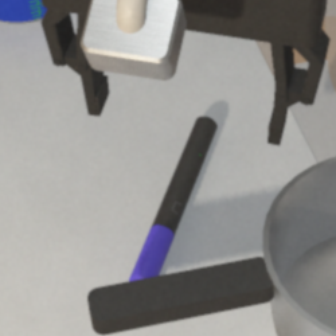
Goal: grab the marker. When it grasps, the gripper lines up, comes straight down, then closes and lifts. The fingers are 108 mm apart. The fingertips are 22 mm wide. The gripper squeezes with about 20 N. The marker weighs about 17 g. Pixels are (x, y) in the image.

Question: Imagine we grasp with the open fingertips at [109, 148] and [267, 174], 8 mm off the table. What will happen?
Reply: It's held firmly, and lifts cleanly.
